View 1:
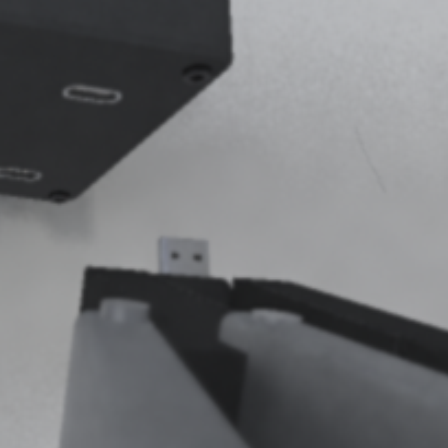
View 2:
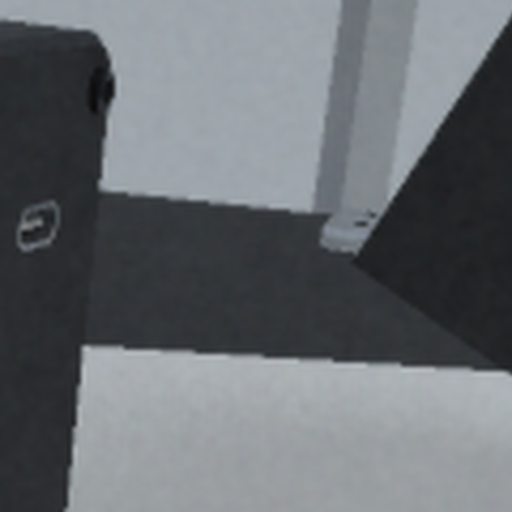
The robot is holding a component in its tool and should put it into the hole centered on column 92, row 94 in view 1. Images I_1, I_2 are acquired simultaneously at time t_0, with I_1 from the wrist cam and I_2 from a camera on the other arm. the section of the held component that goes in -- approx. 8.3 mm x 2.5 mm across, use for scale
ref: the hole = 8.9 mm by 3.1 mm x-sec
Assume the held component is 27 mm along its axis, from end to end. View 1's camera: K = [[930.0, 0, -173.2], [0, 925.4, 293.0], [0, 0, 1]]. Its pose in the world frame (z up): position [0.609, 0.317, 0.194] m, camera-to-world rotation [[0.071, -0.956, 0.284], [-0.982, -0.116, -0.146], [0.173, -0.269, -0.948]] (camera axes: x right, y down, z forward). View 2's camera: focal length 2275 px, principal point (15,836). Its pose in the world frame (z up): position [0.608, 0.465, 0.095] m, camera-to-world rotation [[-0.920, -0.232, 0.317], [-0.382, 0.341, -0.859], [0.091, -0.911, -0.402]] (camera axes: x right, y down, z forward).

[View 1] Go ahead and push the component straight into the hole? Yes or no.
No. Roll the component 8° clockwise, as seen from its tail end. Shift the component 13.8 mm left and 5.1 mm to the near side. Then push it straight in.
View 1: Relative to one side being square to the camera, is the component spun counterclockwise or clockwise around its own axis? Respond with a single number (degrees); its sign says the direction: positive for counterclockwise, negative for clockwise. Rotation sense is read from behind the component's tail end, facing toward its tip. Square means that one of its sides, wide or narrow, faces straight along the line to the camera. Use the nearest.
-22
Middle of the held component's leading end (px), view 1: (182,240)
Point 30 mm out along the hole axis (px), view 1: (93,258)
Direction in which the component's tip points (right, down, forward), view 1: [0.07, -0.96, 0.28]
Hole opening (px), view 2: (38,225)
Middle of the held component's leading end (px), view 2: (332,226)
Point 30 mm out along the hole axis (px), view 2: (334,273)
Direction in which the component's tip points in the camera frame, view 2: [-0.92, -0.23, 0.32]
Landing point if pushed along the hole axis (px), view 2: (93,190)
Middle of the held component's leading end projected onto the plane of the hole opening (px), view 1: (177,101)
